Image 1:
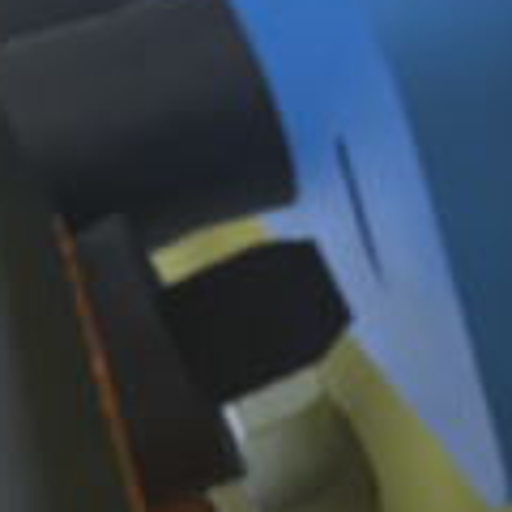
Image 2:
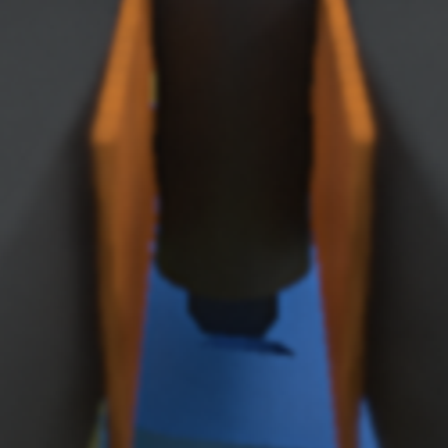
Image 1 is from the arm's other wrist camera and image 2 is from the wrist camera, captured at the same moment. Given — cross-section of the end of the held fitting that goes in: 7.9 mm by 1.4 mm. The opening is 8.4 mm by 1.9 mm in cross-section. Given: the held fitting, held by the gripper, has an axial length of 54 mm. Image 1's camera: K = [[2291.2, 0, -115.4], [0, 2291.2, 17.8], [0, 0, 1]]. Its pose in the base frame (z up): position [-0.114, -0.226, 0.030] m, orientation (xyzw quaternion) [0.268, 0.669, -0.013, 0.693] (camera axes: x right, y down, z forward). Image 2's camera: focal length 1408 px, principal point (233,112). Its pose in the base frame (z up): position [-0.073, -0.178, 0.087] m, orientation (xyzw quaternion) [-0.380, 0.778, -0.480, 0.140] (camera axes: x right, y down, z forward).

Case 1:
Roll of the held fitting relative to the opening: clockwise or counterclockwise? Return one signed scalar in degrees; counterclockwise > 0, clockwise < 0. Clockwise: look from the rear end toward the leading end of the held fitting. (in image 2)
-10

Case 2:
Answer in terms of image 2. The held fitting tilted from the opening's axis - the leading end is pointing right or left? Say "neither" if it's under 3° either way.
Right

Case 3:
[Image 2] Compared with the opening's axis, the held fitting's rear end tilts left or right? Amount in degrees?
Left, 9°

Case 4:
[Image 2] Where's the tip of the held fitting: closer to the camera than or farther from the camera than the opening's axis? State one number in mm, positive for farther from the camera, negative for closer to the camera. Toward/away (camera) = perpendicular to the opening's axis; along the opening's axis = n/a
-1.9

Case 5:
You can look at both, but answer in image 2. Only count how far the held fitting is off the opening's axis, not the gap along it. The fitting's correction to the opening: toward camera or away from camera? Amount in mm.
Away from camera, 1.9 mm.

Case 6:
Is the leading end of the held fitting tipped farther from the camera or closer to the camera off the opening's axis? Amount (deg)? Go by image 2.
Closer, 6°

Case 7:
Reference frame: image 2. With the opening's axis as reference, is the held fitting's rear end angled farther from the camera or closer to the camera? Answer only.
Farther

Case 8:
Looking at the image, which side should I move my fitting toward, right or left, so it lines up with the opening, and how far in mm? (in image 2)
Right, 1.4 mm
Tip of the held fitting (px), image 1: (333,273)
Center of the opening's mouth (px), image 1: (358,210)
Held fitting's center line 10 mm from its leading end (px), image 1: (132,366)
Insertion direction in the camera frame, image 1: [0.93, -0.35, 0.04]
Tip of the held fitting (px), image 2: (233,334)
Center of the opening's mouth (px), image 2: (248,344)
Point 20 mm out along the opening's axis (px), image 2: (286,152)
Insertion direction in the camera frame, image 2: [-0.15, 0.85, 0.50]
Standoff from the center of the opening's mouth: 2.3 mm
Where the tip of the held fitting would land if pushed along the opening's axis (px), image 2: (229,355)
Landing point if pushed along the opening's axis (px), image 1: (380,255)

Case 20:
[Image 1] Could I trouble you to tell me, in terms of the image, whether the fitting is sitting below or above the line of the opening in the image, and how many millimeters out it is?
Below, 2.2 mm

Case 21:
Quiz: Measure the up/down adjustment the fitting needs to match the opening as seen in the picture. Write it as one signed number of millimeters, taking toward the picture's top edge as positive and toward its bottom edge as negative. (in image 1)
+2.2 mm
